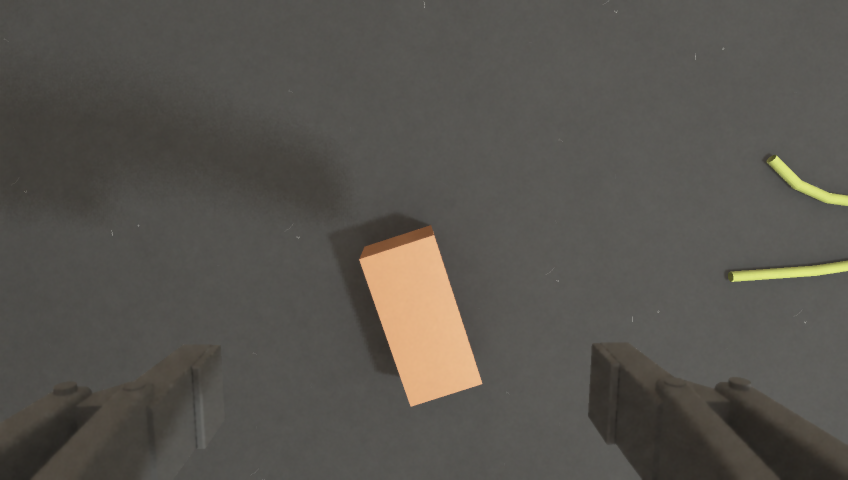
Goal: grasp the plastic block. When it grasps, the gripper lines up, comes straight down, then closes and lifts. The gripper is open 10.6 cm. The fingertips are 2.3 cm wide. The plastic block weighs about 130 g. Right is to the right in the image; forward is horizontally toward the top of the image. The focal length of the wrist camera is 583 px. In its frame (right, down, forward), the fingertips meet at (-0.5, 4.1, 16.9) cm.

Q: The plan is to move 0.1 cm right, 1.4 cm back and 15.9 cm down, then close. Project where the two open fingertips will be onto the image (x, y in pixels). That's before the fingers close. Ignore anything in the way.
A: (314, 292) and (503, 292)

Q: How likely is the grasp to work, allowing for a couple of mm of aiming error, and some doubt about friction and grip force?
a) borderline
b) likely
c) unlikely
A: b

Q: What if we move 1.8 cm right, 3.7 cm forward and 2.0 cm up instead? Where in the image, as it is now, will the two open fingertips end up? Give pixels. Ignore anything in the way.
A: (263, 269) and (692, 269)

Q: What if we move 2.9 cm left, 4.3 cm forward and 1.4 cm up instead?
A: (78, 241) and (501, 241)

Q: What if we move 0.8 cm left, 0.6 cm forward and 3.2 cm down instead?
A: (228, 328) and (540, 326)

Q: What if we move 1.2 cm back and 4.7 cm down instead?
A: (264, 363) and (549, 362)

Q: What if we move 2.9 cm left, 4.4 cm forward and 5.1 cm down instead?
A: (179, 210) and (472, 210)

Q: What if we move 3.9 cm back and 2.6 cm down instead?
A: (253, 460) and (560, 456)
